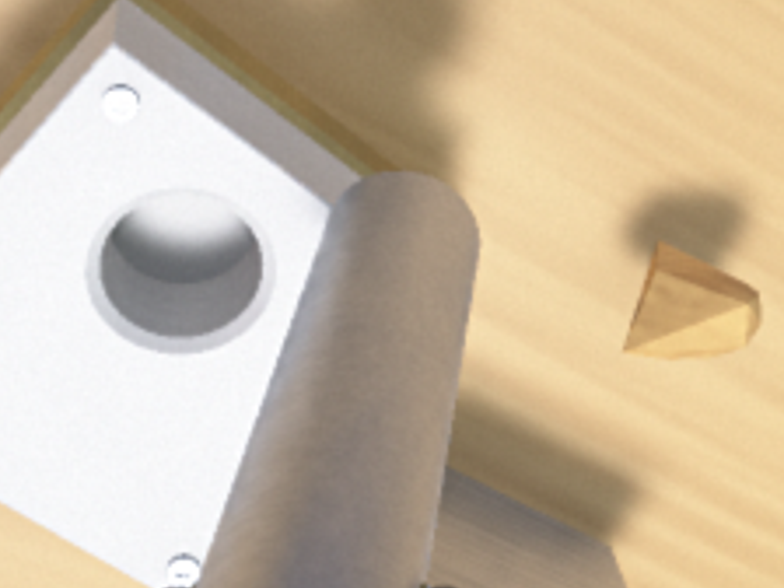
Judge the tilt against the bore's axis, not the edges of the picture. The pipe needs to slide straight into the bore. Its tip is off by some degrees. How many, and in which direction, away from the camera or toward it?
3 degrees, toward the camera.
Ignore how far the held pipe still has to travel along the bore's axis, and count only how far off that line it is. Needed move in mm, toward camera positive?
-3 mm
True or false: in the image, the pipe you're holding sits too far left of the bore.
False
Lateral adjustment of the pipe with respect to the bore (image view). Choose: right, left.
Left
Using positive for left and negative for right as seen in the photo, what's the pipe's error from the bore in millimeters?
-29 mm
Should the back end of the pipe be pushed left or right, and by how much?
Right, 14°
